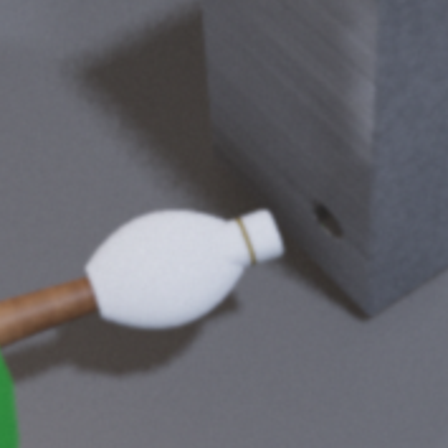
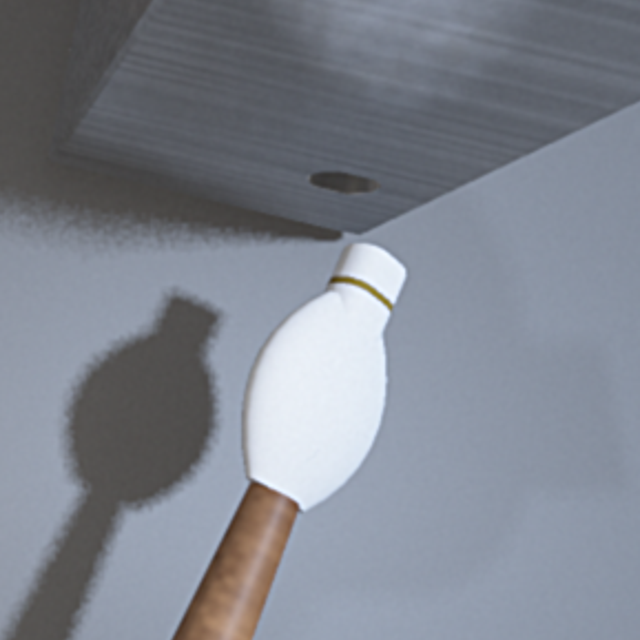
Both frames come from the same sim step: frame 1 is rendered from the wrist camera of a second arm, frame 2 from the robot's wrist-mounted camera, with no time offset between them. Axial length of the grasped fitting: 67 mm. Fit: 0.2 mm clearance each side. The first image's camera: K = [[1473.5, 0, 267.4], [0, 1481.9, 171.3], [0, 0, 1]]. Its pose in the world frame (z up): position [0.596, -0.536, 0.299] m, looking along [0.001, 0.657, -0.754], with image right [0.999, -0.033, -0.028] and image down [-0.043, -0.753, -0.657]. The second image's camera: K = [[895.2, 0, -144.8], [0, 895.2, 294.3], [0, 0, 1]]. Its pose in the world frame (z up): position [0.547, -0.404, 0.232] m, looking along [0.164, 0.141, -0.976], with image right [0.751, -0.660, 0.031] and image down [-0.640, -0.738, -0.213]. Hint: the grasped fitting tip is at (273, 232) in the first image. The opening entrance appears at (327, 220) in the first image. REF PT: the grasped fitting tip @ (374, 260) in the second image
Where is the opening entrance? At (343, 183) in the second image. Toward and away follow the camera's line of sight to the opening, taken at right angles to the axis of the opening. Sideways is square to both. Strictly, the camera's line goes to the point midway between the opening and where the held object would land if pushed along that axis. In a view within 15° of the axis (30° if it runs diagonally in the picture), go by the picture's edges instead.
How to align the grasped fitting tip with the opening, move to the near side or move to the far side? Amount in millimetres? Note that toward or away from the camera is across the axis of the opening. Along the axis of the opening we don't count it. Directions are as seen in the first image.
5 mm to the far side
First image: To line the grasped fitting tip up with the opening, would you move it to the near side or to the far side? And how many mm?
5 mm to the far side
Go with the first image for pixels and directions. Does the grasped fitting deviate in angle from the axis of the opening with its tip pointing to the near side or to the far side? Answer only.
Near side
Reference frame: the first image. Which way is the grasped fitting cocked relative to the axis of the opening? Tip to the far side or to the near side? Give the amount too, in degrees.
8° to the near side
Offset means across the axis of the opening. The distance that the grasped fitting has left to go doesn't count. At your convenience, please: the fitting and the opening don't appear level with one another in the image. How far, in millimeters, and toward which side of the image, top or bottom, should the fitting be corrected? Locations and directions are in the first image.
Toward the bottom, 2 mm
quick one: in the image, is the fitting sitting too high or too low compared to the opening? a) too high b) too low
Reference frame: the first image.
a
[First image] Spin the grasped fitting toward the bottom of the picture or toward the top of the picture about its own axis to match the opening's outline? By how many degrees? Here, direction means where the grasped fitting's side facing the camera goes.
22° up
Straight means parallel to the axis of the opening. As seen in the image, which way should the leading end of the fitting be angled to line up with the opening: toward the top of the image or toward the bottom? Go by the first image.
top
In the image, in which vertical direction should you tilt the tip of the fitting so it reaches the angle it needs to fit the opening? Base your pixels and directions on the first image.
Up
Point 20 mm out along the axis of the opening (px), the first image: (201, 297)
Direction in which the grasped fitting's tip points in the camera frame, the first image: [0.93, -0.30, 0.23]
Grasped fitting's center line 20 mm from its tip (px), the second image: (290, 458)
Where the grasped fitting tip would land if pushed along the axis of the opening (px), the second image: (386, 166)
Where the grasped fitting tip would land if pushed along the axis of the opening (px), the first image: (331, 197)
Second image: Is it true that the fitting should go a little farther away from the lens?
Yes
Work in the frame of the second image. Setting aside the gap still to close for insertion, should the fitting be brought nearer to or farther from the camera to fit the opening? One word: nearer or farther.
farther
